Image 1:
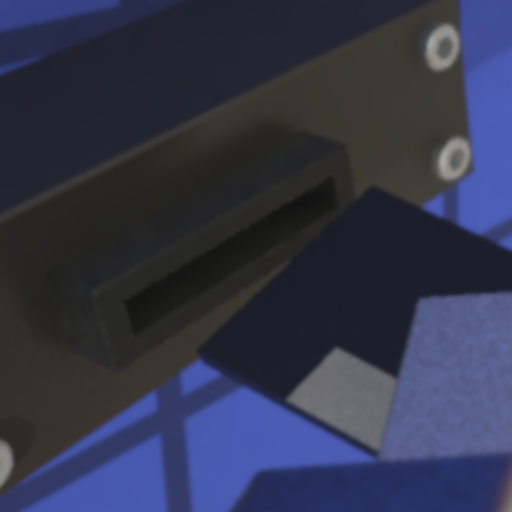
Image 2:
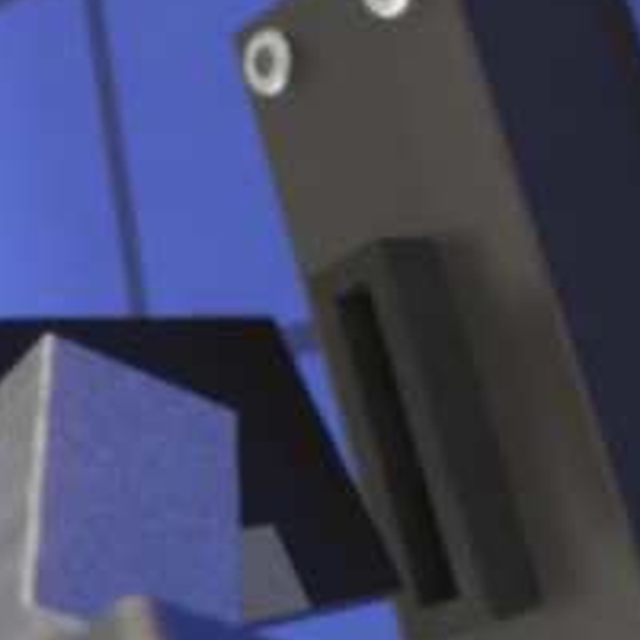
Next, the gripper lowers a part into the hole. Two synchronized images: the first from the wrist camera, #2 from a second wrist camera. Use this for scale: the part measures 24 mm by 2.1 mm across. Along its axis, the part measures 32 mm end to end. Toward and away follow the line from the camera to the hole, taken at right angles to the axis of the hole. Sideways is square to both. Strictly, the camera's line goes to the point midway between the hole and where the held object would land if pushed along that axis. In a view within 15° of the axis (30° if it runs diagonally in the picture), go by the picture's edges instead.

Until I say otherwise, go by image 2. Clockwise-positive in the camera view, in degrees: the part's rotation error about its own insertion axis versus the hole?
-14°

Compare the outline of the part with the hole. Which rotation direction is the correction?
Clockwise

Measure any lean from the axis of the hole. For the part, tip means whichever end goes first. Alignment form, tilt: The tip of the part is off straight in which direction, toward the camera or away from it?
The tip is off straight by 7° away from the camera.

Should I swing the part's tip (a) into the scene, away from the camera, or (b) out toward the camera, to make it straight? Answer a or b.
b

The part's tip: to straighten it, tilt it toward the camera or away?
Toward, by 7°.

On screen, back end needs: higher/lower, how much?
Lower, 2°

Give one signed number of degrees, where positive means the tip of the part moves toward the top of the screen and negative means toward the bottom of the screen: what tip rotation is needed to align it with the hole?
2

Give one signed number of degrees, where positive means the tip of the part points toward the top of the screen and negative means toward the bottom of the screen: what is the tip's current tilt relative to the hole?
-2
